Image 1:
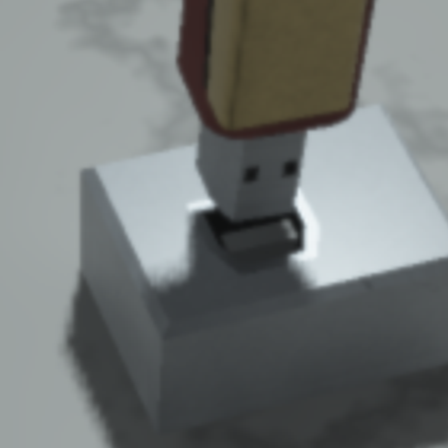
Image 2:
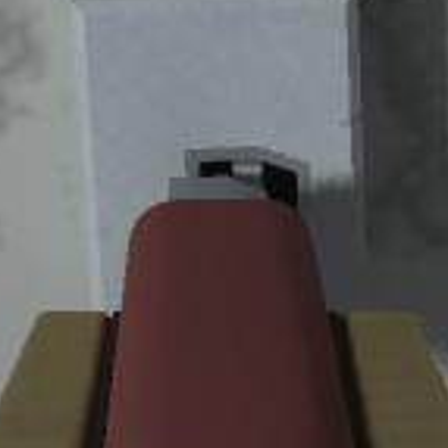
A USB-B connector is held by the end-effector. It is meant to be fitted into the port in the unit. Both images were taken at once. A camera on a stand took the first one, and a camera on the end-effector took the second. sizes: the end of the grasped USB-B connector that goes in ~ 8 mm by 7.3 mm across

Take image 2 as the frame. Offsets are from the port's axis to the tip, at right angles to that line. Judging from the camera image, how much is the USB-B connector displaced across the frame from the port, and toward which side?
2.4 mm toward the left
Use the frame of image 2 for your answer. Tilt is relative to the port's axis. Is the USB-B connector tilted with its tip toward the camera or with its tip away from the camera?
It's tilted 2° with its tip away from the camera.
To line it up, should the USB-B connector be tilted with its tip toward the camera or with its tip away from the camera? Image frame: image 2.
Tilt it 2° with its tip toward the camera.
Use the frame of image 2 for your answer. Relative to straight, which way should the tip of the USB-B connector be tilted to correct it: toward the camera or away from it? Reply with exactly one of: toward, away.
toward
